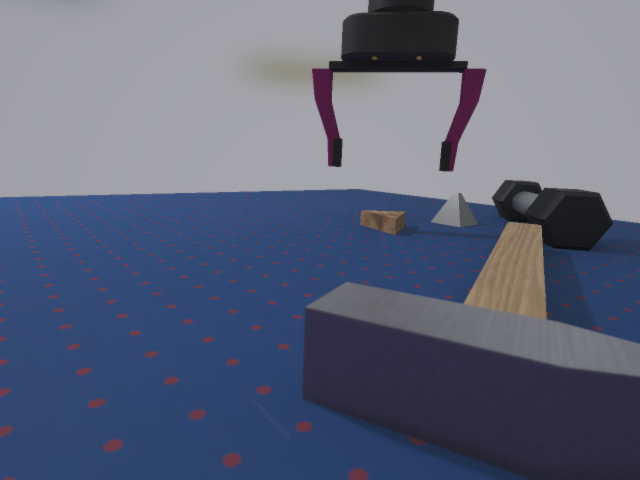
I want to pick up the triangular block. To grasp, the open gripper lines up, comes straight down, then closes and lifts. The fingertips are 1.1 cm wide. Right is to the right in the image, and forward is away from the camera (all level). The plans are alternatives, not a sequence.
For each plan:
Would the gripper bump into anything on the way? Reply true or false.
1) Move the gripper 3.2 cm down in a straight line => false
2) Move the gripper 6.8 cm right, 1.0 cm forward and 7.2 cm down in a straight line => true
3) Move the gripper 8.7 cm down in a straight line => true
